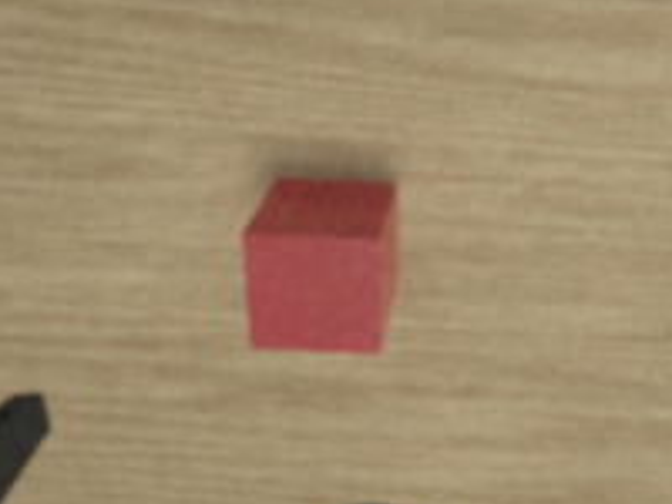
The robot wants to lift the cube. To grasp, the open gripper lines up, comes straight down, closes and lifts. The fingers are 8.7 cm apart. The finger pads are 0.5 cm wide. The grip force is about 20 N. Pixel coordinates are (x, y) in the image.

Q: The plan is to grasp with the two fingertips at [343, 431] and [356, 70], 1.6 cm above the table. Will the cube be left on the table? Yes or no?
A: No
